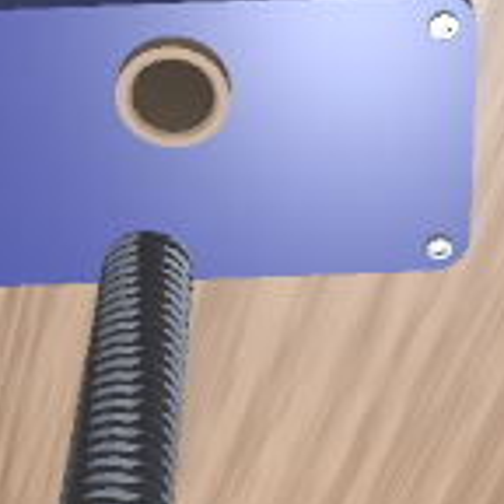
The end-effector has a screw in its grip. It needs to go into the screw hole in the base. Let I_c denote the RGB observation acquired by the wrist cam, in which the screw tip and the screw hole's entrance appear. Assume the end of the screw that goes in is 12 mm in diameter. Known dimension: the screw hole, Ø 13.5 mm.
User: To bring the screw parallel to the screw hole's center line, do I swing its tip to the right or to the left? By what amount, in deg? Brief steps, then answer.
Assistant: Tip at (148, 266)
30 mm back along its center line: (126, 427)
If it were straight, that would be at (126, 426)
The difference has a component of 0.4 px to the right
At about 9.08 px/mm, that's 0.4 / 9.08 = 0.0 mm
Its rear end leans asin(0.0 / 30) = 0° that way
Answer: 0°
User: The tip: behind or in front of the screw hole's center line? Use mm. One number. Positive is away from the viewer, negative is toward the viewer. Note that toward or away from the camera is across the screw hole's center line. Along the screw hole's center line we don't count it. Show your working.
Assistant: Tip at (148, 266), screw hole at (172, 98)
Gap along the axis ≈ 46.3 mm
Pushed straight in, it lands at (172, 94)
Its miss has a component of 3.9 px toward the viewer
Scale that way ≈ 5.48 px/mm
Offset = 3.9 / 5.48 = 0.7 mm
Answer: -0.7
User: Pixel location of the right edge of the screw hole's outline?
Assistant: (214, 104)
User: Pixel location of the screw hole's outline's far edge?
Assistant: (167, 134)
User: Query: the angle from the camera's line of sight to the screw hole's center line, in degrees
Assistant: 29°
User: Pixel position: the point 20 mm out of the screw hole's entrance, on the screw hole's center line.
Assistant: (163, 164)
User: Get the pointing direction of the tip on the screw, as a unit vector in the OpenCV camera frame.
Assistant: [0.00, -0.51, 0.86]
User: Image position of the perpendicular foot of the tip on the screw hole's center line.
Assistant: (148, 270)
